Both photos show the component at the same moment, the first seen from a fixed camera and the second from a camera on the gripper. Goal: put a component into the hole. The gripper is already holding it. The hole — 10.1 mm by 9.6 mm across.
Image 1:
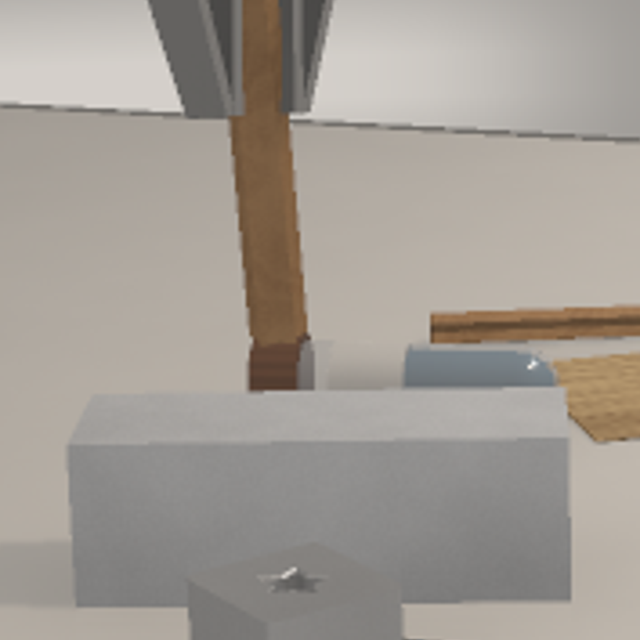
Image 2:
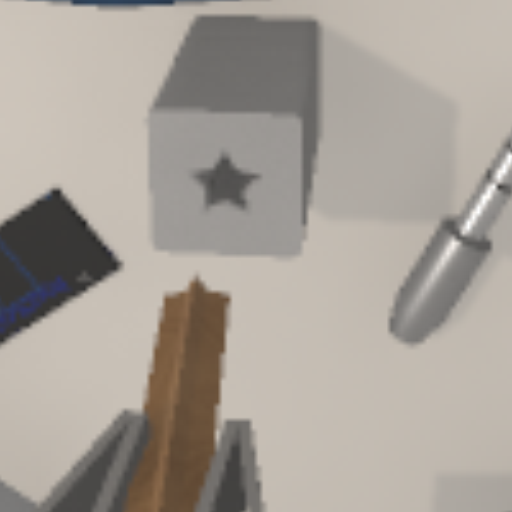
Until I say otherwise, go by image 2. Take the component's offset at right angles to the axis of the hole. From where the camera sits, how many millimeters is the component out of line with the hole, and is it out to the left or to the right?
0.9 mm, to the right

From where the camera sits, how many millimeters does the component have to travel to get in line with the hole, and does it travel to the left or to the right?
0.9 mm, to the left

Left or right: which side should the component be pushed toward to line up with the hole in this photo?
left

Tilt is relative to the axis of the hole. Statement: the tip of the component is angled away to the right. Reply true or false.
false
